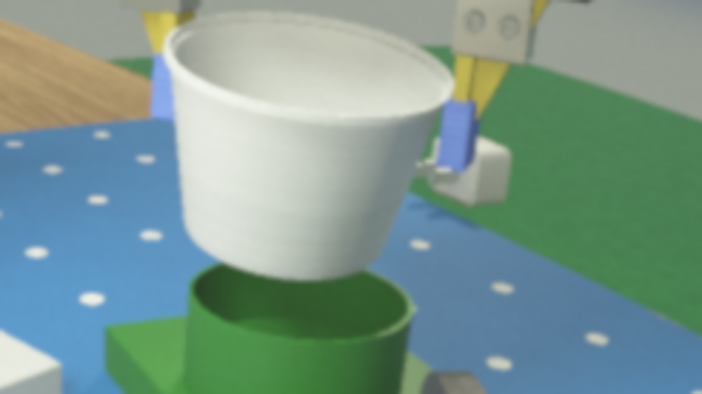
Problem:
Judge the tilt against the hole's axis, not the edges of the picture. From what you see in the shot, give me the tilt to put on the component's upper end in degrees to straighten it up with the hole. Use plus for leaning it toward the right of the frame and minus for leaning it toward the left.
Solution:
-3.3°

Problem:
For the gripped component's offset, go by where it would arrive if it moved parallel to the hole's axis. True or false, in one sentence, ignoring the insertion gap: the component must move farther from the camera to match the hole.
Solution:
False, it must not move farther from the camera.

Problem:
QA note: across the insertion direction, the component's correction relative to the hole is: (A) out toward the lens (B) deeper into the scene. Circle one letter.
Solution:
A

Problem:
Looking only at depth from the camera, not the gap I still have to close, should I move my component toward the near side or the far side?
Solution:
Toward the near side.

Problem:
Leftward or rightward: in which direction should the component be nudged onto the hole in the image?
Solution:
Rightward

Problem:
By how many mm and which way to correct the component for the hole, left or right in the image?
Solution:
6 mm right

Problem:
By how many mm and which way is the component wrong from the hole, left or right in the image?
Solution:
6 mm left

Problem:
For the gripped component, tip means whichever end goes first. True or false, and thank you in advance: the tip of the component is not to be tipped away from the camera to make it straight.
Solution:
True

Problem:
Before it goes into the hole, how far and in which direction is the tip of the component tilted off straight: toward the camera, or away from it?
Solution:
8.9° away from the camera

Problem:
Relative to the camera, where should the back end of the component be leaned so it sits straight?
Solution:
Away from the camera
